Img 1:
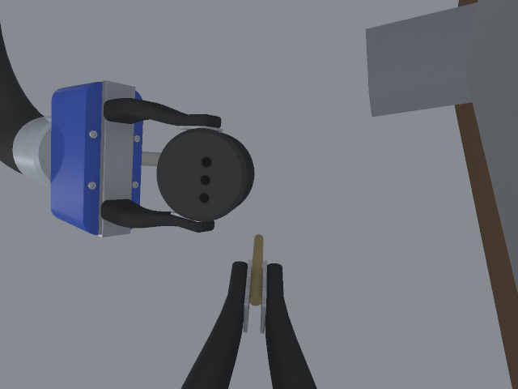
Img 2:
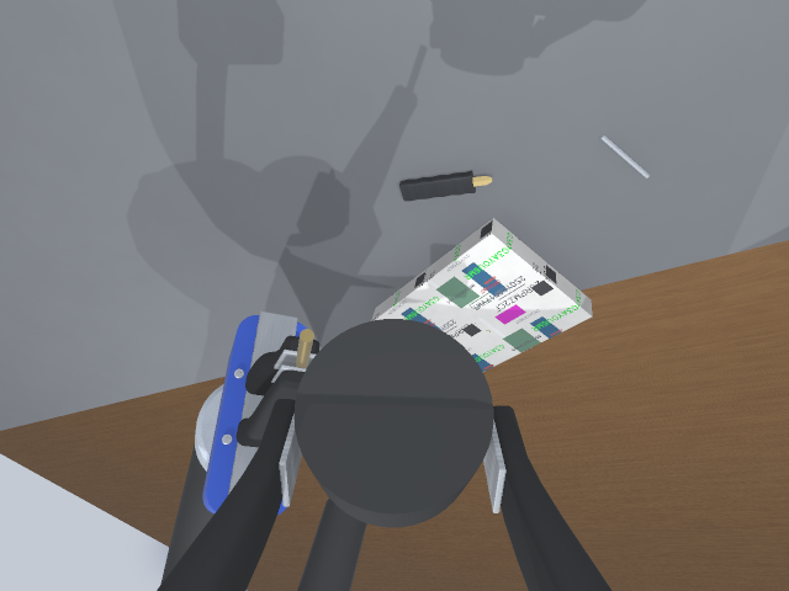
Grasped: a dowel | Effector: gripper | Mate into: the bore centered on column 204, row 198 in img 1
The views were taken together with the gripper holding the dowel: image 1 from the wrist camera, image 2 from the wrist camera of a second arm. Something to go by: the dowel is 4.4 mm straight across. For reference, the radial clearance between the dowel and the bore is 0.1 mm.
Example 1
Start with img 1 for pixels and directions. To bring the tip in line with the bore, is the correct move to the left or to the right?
left
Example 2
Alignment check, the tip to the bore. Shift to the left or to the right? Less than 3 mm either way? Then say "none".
left
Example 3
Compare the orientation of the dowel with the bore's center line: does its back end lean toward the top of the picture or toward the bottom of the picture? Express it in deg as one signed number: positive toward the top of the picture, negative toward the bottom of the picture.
-12
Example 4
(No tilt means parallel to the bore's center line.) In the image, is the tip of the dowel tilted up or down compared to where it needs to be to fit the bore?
up
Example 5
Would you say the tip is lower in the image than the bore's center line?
yes
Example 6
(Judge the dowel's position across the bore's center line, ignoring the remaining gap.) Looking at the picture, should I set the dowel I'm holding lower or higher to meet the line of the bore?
higher
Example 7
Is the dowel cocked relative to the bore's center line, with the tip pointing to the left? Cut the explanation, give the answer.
yes
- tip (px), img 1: (258, 238)
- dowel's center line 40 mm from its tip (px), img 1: (256, 287)
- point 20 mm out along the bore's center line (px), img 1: (190, 203)
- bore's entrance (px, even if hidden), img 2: (355, 427)
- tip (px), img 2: (307, 335)
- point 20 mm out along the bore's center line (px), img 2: (358, 445)
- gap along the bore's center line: 0.7 mm
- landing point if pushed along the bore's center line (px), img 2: (306, 334)
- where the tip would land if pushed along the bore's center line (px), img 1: (259, 238)
